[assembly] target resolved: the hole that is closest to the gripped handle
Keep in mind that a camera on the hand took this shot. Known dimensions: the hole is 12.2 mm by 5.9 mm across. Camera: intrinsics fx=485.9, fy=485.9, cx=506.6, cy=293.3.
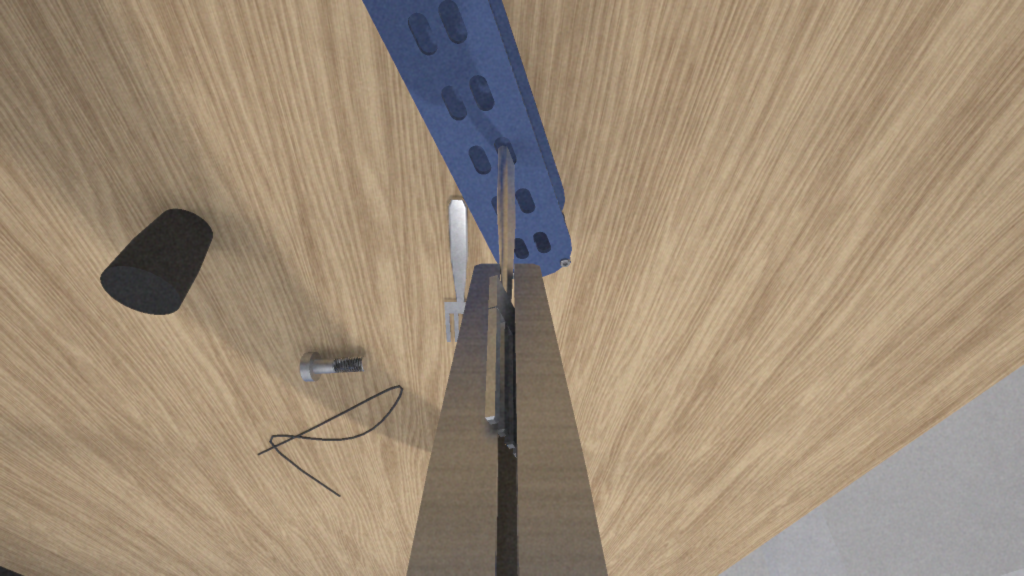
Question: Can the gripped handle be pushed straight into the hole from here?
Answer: Yes. It's lined up and straight, so push it straight in.
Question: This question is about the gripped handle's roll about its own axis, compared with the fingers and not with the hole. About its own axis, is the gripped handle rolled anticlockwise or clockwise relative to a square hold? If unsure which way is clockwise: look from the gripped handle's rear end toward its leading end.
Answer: Anticlockwise
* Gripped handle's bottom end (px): [506, 152]
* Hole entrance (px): [505, 152]
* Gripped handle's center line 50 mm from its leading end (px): [506, 244]
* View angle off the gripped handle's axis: 30 degrees
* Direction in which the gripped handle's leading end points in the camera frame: [0.00, -0.73, 0.69]
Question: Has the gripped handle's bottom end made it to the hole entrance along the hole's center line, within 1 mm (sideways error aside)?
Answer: Yes
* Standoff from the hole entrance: 0 mm
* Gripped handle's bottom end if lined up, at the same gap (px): [505, 152]
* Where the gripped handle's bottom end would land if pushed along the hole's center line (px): [506, 151]
